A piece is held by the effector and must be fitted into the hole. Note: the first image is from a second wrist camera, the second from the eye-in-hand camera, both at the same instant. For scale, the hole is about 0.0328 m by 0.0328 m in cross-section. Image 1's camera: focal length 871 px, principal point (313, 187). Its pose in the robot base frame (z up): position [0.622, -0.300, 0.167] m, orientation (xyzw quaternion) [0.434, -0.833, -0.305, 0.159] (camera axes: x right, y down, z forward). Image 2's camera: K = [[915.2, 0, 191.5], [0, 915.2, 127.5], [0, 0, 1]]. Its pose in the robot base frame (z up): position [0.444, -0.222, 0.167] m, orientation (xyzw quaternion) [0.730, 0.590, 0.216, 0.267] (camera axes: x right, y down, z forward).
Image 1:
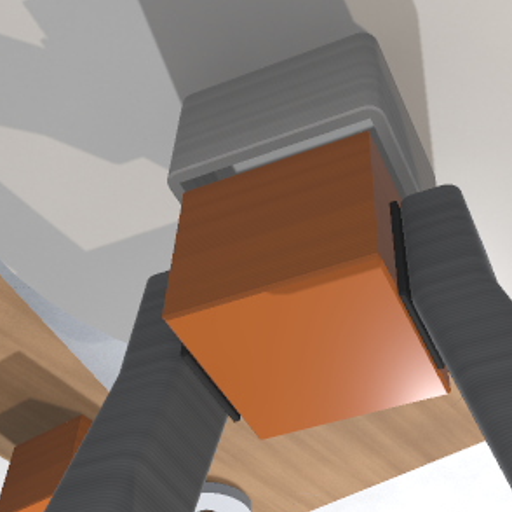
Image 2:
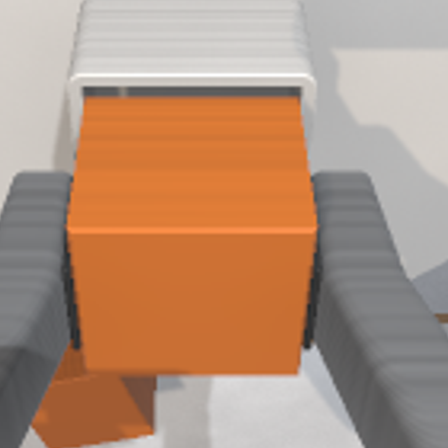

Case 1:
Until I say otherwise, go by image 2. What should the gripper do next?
It's lined up and straight, so slide it straight in.

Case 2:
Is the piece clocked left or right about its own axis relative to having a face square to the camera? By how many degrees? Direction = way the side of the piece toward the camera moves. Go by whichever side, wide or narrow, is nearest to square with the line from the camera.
0°

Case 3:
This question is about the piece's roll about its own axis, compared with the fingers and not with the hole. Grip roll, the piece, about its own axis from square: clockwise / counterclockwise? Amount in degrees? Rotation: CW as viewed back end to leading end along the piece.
0°

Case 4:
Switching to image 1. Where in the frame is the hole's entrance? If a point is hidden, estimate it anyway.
(312, 223)

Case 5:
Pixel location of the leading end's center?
(312, 228)

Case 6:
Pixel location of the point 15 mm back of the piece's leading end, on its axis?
(312, 295)

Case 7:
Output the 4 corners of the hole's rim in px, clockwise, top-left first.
(179, 183), (370, 118), (436, 260), (265, 309)

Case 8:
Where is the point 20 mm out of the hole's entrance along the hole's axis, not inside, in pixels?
(312, 313)

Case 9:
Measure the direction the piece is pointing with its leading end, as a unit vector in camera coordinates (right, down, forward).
[0.00, -0.65, 0.76]

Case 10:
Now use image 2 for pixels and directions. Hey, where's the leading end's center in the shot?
(191, 173)

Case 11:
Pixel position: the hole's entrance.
(191, 167)

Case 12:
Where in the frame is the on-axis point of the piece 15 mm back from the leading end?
(191, 244)

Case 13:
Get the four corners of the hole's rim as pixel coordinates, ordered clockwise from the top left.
(81, 86), (302, 86), (287, 238), (96, 238)

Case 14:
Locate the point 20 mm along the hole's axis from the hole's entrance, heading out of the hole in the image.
(191, 262)

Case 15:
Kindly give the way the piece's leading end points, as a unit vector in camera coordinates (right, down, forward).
[0.00, -0.65, 0.76]

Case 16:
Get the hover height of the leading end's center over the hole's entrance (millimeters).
1

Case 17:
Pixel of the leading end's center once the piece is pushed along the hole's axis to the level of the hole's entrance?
(191, 167)

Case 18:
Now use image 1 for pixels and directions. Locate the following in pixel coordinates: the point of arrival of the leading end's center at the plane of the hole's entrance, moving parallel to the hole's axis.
(312, 223)
